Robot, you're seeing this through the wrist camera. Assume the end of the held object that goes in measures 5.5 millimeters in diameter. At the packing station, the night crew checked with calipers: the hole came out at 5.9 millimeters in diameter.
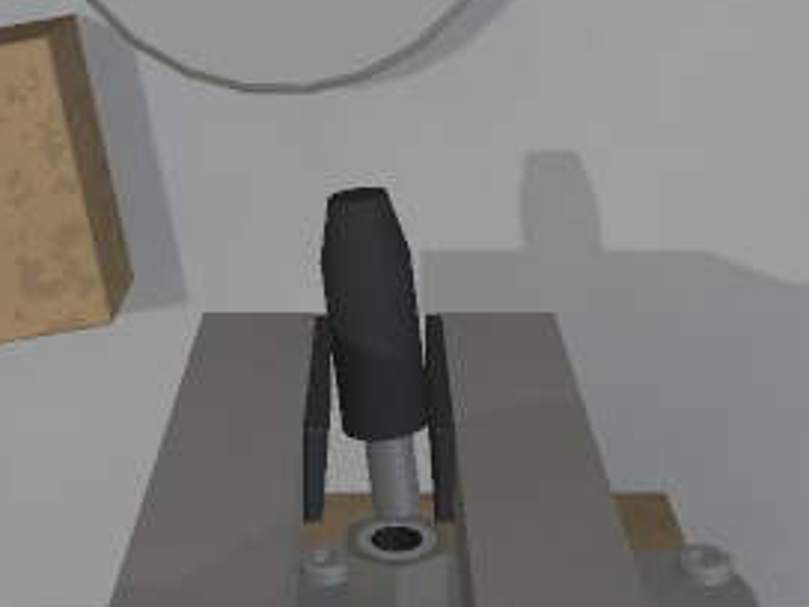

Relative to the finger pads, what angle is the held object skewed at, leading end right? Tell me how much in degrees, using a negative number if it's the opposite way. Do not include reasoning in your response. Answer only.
7

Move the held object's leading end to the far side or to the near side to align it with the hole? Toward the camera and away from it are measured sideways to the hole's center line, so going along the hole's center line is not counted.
Near side

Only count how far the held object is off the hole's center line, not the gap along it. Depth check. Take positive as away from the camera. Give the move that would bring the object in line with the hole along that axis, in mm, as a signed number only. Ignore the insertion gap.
-2.8

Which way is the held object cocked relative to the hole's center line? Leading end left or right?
Right

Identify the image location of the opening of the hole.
(396, 539)

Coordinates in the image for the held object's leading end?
(398, 514)

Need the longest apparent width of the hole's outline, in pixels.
53 px

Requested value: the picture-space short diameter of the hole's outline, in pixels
26 px

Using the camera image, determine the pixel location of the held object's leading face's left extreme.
(381, 516)

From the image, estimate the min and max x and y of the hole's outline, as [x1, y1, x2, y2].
[370, 526, 422, 552]

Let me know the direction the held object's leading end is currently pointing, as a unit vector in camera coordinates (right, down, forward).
[0.12, 0.98, 0.16]

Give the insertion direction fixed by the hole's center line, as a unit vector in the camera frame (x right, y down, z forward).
[0.00, 0.98, 0.20]

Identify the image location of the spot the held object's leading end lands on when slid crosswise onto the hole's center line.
(396, 526)

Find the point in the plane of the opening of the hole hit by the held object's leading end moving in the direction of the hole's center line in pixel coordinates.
(398, 526)
